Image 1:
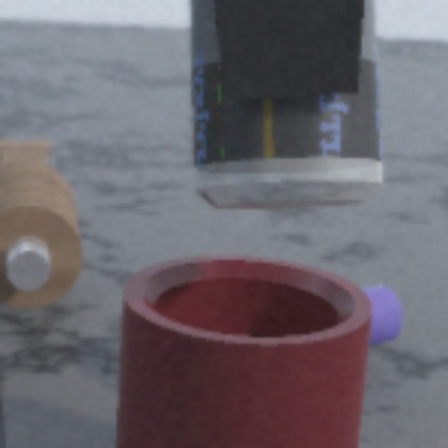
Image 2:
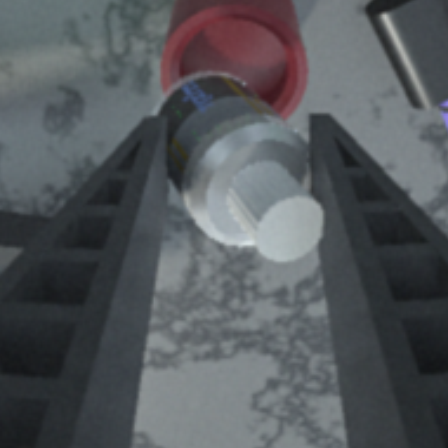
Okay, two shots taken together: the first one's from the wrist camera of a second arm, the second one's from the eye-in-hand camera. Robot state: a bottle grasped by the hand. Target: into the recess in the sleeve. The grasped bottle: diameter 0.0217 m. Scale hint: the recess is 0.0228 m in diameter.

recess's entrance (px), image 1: (247, 295)
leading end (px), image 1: (288, 204)
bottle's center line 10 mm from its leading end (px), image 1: (285, 118)
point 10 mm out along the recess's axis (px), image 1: (253, 217)
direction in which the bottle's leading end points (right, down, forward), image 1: [0.03, 1.00, -0.07]
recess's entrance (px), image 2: (234, 74)
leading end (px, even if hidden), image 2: (201, 122)
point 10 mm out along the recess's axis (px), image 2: (234, 96)
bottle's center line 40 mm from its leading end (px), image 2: (285, 223)
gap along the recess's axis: 14 mm
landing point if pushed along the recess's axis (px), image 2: (204, 90)
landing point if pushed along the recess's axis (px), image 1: (279, 315)
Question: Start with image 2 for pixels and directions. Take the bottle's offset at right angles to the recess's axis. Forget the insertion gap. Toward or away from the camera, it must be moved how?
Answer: Toward the camera
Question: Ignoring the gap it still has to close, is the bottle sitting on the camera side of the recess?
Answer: No
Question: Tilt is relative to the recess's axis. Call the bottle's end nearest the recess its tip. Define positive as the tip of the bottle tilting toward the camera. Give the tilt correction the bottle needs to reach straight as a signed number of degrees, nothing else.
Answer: 6
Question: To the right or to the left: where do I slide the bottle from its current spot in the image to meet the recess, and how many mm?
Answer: To the right, 6 mm
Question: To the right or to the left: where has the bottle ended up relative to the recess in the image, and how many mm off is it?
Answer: To the left, 6 mm
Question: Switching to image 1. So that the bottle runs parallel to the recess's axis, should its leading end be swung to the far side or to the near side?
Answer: far side
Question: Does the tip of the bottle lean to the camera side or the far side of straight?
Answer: It leans to the camera side, by 19°.
